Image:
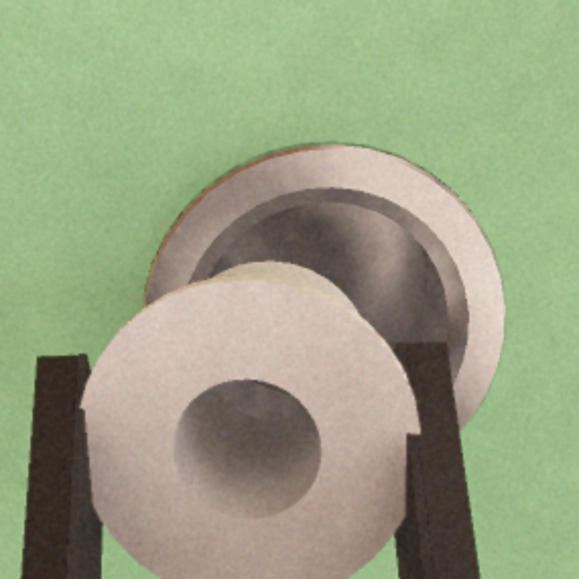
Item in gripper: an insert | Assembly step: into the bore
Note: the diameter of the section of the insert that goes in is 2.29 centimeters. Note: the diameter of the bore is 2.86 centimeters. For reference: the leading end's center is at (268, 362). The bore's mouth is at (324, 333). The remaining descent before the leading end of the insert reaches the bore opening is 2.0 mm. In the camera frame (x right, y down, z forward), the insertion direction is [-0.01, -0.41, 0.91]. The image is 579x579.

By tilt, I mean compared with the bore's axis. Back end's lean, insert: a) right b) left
b
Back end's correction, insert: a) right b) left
a
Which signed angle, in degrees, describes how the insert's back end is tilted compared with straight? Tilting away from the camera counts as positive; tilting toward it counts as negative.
-4°
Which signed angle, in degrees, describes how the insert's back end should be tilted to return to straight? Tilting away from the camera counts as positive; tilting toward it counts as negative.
+4°
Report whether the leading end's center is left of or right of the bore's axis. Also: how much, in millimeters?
Left, 6.7 mm
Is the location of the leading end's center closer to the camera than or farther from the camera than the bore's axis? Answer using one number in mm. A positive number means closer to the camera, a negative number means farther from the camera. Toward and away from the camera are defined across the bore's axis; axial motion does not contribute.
-1.7
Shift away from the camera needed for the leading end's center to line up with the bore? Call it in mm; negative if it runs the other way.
-1.7
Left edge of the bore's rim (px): (199, 354)
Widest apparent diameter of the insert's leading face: 204 px
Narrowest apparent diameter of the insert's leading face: 195 px
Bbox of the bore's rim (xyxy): [198, 207, 451, 448]
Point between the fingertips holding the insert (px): (242, 390)
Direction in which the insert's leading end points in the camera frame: [0.09, -0.36, 0.93]
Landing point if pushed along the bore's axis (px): (268, 357)
